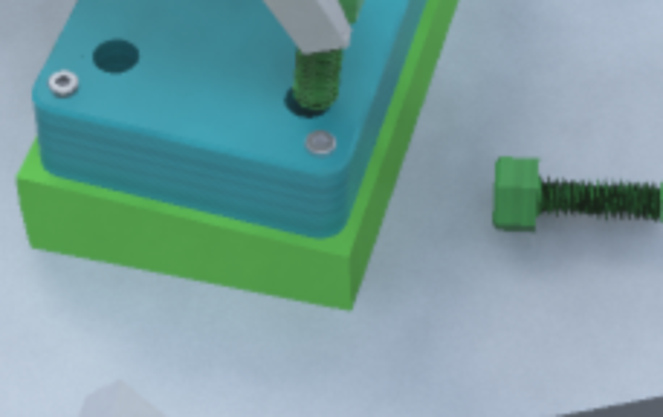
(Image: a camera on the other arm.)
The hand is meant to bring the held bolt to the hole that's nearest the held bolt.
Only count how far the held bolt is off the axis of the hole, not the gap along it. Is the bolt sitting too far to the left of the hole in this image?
No
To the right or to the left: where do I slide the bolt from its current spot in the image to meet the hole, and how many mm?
To the left, 1.2 mm
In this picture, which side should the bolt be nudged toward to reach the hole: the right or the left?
It should be nudged toward the left.
